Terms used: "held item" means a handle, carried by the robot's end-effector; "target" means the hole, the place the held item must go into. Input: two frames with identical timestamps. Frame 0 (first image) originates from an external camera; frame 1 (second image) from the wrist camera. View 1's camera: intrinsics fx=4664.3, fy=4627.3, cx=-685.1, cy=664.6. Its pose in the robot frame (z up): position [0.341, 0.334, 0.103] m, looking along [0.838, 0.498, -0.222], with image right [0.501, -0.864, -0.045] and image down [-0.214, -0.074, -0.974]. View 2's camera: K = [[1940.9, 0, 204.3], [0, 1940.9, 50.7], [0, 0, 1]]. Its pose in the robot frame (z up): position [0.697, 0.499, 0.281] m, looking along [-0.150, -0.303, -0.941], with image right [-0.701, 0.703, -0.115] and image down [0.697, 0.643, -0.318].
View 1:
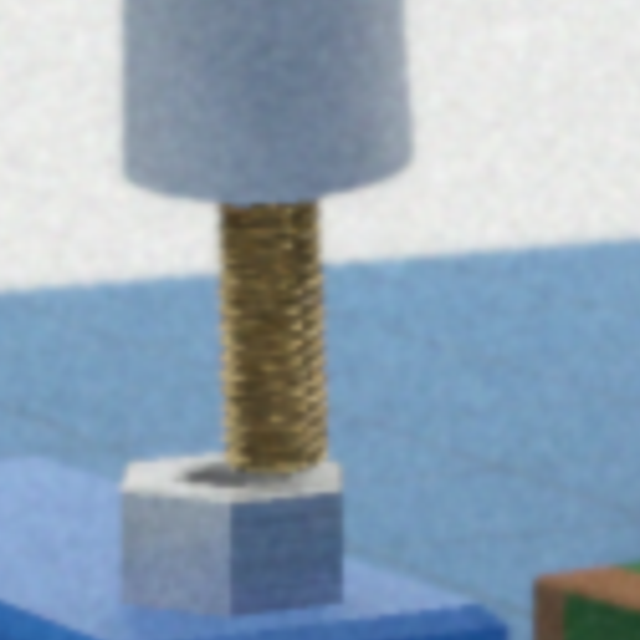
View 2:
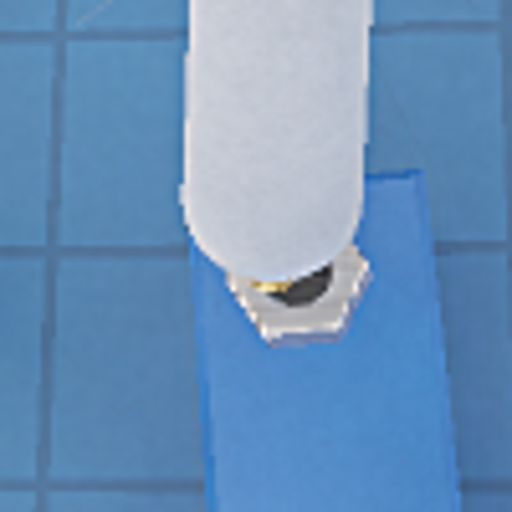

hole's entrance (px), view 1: (232, 474)
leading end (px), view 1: (276, 458)
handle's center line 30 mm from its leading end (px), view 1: (263, 72)
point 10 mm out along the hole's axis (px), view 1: (232, 343)
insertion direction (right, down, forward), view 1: [0.05, 0.97, 0.22]
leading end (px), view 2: (269, 264)
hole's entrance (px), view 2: (295, 269)
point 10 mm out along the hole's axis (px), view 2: (290, 252)
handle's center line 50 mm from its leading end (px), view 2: (276, 100)
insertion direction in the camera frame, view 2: [0.11, 0.32, 0.94]
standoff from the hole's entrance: 1.0 mm
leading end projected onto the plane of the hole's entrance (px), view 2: (270, 265)
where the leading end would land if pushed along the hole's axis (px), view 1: (276, 471)
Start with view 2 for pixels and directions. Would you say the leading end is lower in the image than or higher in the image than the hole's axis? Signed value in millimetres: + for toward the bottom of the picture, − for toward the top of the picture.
-0.6
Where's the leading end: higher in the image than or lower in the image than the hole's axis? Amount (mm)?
higher, 0.6 mm
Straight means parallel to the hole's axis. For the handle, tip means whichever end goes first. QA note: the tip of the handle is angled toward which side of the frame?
Left
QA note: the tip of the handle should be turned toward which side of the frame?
Right
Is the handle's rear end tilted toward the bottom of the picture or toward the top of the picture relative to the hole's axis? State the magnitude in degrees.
up, 8°
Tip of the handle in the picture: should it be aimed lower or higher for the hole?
higher
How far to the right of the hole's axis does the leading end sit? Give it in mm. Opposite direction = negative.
-3.3
